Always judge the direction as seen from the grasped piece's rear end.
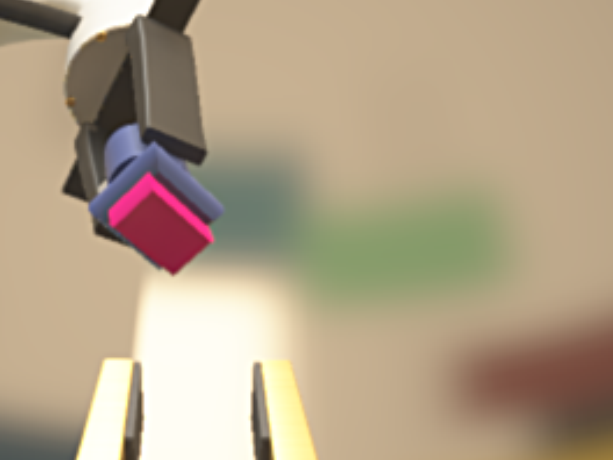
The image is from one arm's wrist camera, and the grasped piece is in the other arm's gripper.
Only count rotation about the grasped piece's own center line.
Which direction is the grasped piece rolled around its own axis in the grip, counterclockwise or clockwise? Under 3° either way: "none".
Counterclockwise
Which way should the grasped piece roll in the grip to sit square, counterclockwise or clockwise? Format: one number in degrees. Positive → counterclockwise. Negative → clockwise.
-20
